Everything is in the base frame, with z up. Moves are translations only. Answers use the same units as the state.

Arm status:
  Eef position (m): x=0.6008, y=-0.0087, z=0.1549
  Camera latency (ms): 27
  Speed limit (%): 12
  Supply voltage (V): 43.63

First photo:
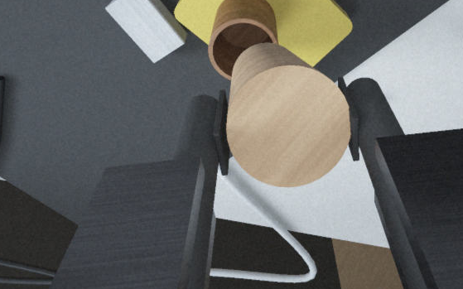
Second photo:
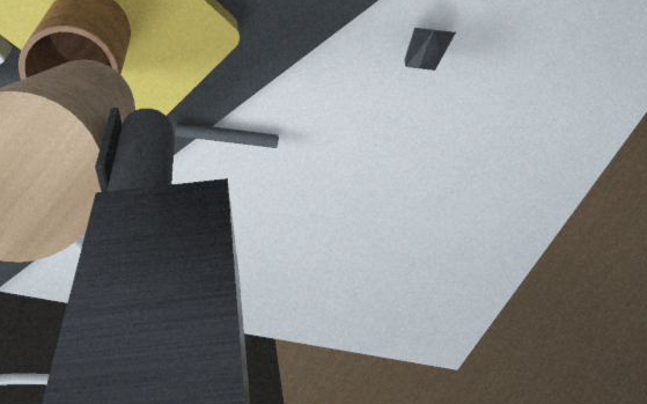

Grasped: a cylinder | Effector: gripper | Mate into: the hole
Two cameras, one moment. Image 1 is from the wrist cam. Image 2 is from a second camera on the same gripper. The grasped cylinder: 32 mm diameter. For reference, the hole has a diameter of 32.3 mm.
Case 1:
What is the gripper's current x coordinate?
0.6008

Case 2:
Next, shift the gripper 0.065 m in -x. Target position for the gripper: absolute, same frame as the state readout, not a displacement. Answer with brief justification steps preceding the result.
Now at x=0.6008, y=-0.0087, z=0.1549
Move by x=-0.0650, y=0.0000, z=0.0000
x: 0.6008 - 0.0650 = 0.5358
y: -0.0087 + 0.0000 = -0.0087
z: 0.1549 + 0.0000 = 0.1549
=> x=0.5358, y=-0.0087, z=0.1549
